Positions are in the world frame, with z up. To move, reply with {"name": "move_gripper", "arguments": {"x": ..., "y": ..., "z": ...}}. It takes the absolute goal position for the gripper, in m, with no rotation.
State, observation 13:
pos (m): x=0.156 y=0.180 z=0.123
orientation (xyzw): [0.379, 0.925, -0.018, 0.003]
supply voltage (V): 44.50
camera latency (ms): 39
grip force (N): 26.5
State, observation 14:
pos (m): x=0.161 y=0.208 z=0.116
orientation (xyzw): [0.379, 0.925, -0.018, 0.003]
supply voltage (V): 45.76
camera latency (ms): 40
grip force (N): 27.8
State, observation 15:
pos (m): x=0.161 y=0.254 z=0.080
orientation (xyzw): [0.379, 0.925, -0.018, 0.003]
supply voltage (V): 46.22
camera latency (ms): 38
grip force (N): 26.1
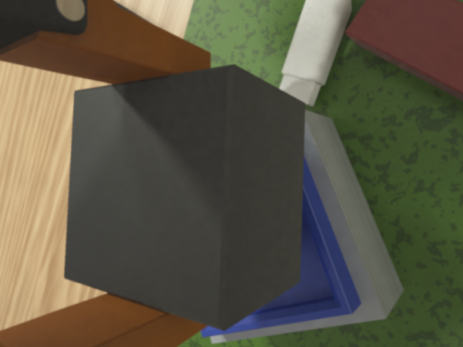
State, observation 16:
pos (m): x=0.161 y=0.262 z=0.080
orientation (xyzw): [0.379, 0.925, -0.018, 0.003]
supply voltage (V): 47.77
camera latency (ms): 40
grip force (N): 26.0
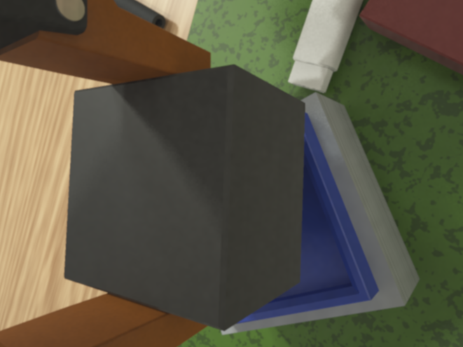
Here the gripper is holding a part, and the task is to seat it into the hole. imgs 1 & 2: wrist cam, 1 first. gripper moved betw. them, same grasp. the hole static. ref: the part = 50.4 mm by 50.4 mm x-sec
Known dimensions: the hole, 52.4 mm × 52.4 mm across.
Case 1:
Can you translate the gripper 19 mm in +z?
{"name": "move_gripper", "arguments": {"x": 0.161, "y": 0.262, "z": 0.099}}
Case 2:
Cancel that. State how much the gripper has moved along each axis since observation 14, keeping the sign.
x=0.000 y=0.054 z=-0.036
